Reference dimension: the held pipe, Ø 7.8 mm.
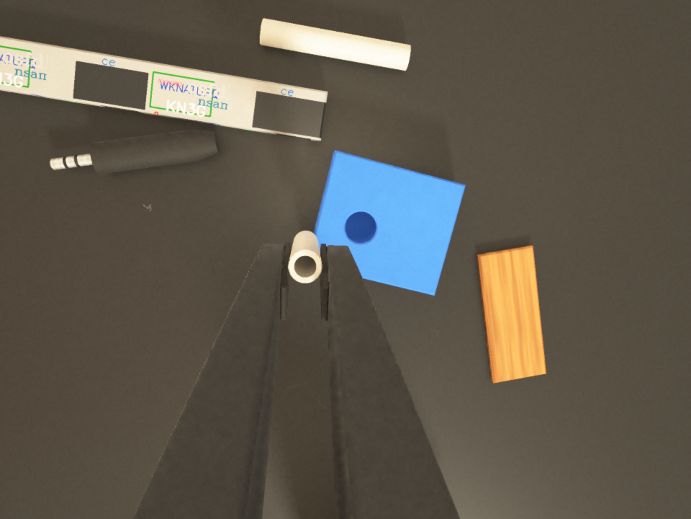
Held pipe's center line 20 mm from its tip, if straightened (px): [305, 251]
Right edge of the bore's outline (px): [376, 227]

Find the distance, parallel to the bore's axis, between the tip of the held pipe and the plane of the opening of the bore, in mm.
Can't tell exactly from nearly end-on: roughly 0 to 3 mm. A side view would help.
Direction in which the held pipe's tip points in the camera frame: [-0.07, -0.15, 0.99]

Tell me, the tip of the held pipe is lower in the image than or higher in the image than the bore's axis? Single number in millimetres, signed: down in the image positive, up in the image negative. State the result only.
4.8
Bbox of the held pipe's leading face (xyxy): [293, 230, 318, 255]
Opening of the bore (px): [360, 227]
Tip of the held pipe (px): [305, 242]

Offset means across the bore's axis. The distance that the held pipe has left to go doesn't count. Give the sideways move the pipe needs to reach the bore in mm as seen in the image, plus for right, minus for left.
+17.5 mm

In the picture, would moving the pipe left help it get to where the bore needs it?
No
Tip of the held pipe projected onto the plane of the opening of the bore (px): [305, 242]

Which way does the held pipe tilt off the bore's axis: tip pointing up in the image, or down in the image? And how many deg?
0°
